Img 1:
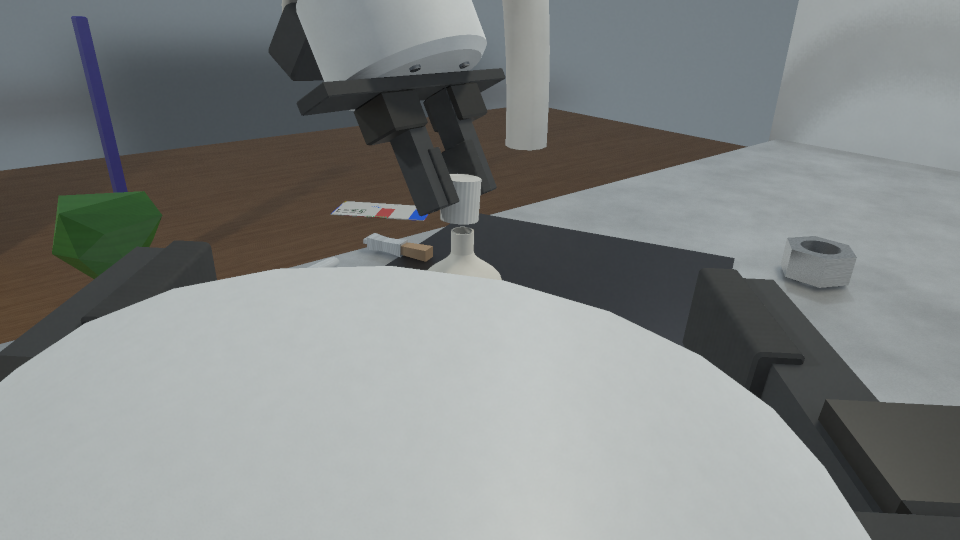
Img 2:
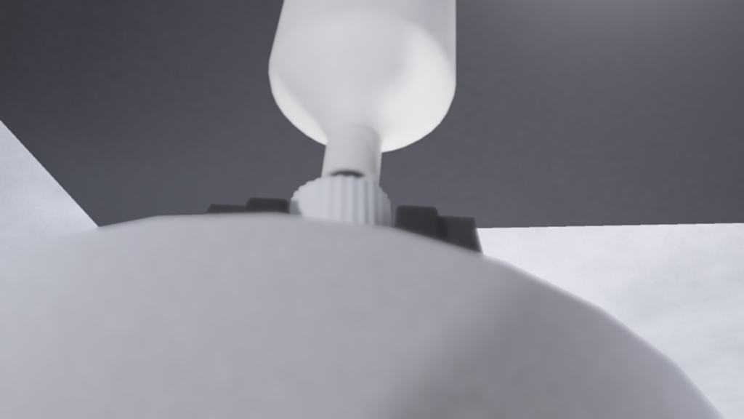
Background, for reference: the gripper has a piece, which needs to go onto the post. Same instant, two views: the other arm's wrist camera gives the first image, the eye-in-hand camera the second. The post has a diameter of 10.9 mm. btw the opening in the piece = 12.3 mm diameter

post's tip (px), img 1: (462, 230)
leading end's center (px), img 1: (459, 219)
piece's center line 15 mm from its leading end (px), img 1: (461, 187)
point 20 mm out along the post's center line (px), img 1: (462, 190)
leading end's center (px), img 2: (340, 206)
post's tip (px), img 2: (349, 184)
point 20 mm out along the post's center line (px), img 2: (338, 279)
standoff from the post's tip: 5.8 mm
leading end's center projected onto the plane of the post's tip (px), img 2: (343, 180)
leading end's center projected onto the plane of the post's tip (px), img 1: (459, 230)
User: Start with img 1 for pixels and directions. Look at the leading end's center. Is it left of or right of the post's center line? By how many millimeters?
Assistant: left, 1.5 mm
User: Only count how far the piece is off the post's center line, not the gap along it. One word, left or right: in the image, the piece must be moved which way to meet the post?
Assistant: right
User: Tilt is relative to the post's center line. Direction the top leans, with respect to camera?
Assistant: Away from the camera.
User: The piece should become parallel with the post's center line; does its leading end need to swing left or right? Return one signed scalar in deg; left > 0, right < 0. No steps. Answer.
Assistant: -3.3
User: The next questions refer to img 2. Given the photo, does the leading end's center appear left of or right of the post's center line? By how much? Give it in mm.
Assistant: left, 1.2 mm
